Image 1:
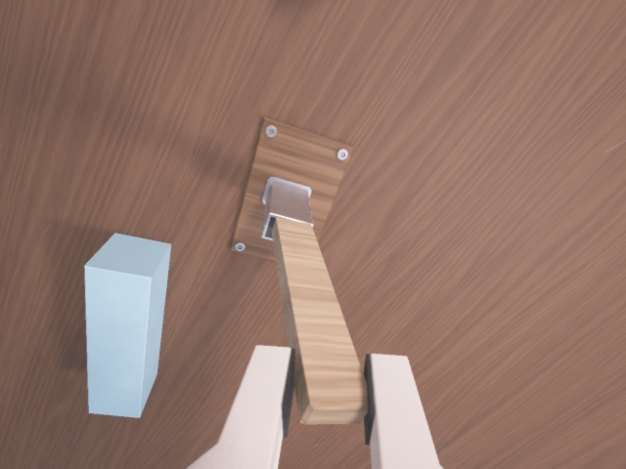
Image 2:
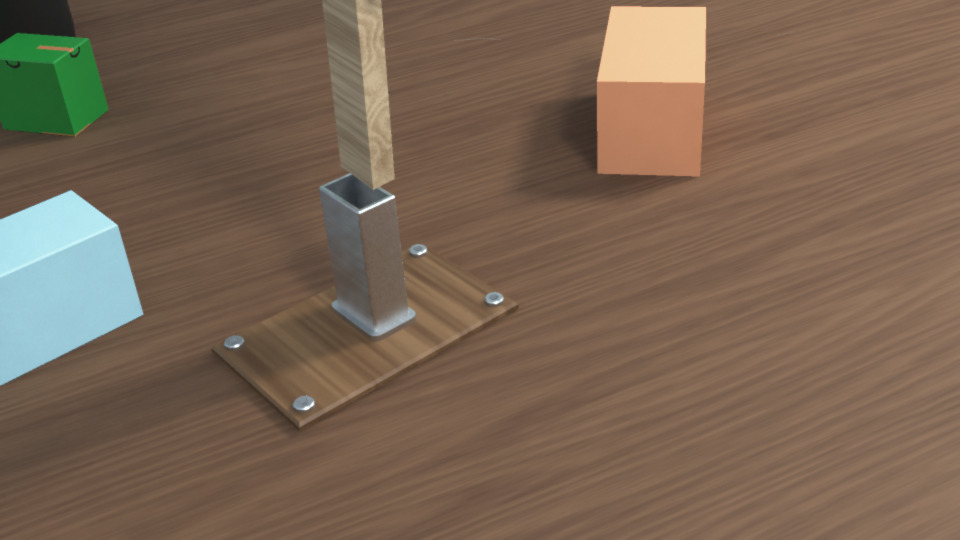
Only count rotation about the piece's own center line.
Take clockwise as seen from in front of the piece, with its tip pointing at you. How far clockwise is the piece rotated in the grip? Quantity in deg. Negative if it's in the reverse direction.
-17

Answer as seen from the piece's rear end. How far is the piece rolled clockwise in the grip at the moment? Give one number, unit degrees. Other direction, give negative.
17

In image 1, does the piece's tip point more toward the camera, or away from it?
Away
